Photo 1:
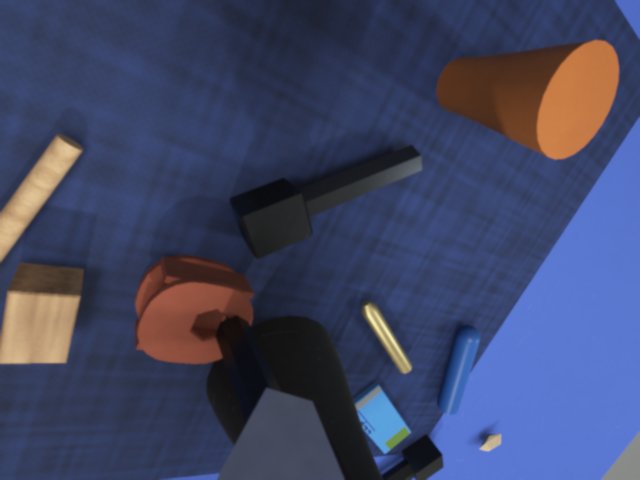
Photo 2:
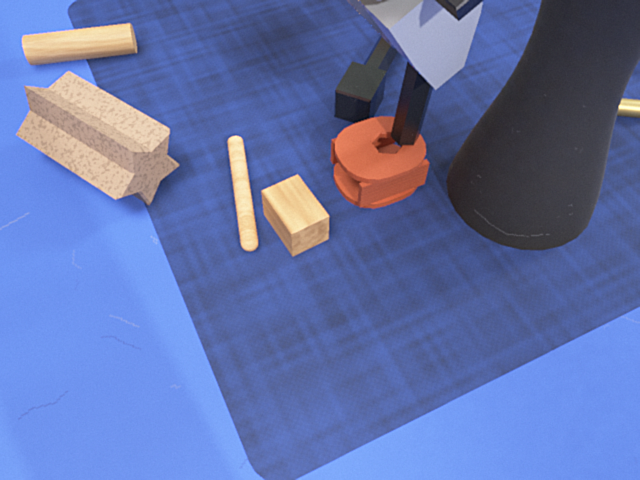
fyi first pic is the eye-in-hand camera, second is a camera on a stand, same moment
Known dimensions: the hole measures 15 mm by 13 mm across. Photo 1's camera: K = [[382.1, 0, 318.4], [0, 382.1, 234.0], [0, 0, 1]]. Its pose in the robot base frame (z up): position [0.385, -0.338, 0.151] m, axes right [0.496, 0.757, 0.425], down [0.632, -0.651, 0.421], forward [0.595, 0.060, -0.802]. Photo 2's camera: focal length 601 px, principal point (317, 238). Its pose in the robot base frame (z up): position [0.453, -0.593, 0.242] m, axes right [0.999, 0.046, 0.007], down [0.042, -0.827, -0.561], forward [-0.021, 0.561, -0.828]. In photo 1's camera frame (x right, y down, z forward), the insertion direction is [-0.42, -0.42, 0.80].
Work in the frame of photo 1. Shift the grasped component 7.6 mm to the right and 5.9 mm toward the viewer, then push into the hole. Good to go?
Not yet. That move goes the wrong way. Tilt the grasped component's rear end 3.0 degrees toward the viewer, pivoting on its tip. Twist it 7.6 degrees clockwise, as seen from its rear end. Move the grasped component 7.6 mm to the left and 5.9 mm toward the viewer. Then guide it straight in.
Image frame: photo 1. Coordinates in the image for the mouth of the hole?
(210, 325)
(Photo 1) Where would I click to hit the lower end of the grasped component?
(232, 329)
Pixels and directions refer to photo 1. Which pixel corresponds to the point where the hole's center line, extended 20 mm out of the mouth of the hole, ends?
(221, 358)
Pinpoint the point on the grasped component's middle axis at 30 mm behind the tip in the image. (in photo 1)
(254, 383)
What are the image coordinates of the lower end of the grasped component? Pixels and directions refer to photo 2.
(404, 136)
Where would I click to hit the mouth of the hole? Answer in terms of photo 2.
(387, 142)
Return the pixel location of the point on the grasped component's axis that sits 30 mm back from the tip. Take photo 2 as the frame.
(416, 90)
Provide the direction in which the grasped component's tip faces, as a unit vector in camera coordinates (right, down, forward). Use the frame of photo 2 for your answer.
[-0.06, 0.55, 0.83]
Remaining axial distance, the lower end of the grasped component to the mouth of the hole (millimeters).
0.5 mm
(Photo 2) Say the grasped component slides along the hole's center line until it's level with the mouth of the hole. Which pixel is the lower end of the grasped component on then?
(404, 136)
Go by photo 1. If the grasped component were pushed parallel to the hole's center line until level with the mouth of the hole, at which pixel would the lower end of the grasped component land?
(231, 328)
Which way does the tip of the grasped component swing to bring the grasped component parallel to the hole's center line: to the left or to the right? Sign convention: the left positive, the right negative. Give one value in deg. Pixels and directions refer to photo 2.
-3.1
